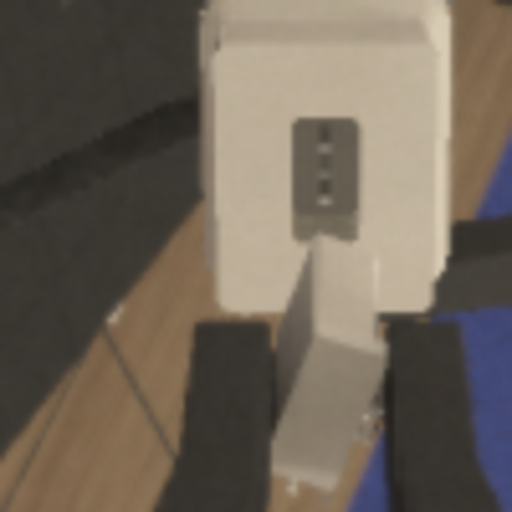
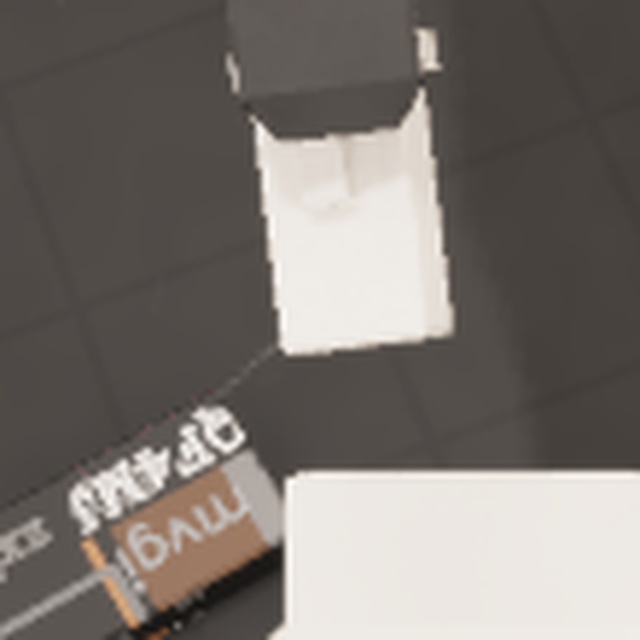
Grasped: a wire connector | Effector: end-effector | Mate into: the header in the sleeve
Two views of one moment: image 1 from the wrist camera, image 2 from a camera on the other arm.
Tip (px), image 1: [324, 294]
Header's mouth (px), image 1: [325, 181]
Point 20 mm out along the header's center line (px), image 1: [325, 272]
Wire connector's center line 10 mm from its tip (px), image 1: [324, 361]
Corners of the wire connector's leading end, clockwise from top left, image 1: [316, 230], [376, 249], [333, 355], [274, 337]
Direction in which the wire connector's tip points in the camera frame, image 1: [0.03, -0.45, 0.89]
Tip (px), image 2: [368, 344]
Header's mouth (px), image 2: [474, 476]
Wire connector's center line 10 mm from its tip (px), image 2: [346, 168]
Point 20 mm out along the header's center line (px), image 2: [474, 122]
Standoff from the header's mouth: 7.5 mm
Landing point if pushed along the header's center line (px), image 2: [368, 476]
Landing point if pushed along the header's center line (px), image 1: [324, 259]
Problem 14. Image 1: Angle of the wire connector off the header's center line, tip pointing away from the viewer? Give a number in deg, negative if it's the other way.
-7
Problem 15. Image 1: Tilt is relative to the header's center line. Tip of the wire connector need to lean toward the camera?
No
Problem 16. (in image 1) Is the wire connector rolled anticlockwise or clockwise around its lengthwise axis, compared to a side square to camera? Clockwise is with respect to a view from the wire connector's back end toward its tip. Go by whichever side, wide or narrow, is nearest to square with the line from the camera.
Clockwise
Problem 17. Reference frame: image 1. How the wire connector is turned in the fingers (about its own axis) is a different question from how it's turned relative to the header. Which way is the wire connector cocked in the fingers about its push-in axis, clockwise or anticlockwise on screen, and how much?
clockwise, 20°
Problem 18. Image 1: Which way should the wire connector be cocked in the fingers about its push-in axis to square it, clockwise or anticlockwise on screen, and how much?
anticlockwise, 20°
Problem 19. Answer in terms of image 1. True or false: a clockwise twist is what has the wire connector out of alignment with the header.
True
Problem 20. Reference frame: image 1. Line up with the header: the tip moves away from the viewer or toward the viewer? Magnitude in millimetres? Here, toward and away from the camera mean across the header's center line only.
6.1 mm toward
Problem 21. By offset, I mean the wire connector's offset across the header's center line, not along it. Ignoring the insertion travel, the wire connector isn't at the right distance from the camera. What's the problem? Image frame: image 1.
It's too far from the camera.
